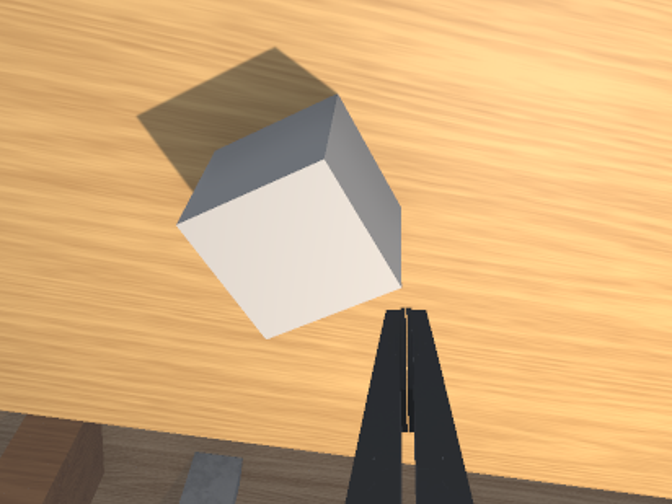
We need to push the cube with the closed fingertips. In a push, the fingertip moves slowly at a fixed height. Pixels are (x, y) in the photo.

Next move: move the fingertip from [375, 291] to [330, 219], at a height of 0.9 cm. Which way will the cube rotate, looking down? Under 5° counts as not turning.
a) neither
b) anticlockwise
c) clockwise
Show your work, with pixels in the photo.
In the photo, it goes mostly up.
The center of mass is at [302, 214]. Projected to the push's height, it's at [308, 189].
The push's line passes through the center of mass.
Pushing up, through the center of mass, slides it with almost no turn.
Answer: a
